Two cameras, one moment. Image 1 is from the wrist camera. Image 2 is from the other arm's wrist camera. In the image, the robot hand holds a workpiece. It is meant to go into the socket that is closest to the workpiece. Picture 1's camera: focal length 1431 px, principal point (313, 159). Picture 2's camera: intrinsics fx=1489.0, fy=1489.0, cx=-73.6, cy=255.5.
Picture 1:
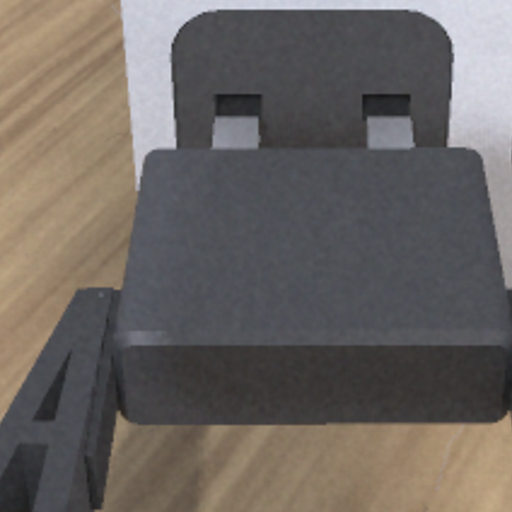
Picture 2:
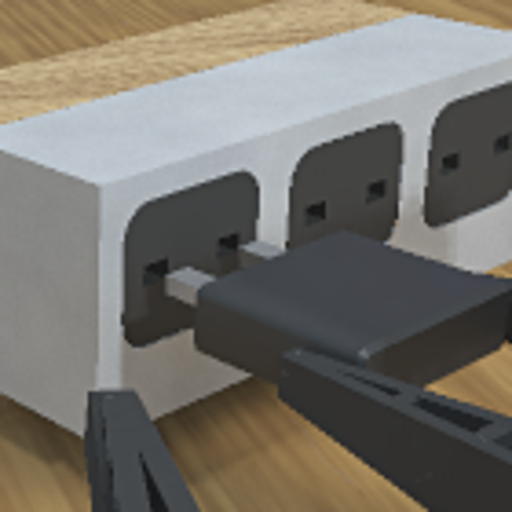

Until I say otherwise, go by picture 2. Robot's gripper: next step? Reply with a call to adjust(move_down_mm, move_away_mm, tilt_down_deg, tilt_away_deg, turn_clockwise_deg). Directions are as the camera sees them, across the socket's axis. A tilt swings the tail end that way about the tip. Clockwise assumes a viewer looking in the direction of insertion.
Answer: adjust(0.2, 0.0, 0, 0, 0)
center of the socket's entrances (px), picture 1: (312, 107)
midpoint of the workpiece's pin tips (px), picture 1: (312, 126)
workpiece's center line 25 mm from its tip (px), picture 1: (313, 229)
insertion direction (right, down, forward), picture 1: [0.00, -0.56, 0.83]
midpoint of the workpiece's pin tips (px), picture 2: (211, 265)
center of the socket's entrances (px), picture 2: (192, 258)
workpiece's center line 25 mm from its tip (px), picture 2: (307, 302)
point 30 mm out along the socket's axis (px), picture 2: (305, 302)
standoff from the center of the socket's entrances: 5.3 mm
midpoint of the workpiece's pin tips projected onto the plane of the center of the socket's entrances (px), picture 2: (192, 258)
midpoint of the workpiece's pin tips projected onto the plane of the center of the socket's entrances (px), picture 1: (312, 107)
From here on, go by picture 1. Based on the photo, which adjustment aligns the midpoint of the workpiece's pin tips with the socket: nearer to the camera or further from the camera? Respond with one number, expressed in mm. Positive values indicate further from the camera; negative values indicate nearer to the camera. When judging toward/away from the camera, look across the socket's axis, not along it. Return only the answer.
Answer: 0.1
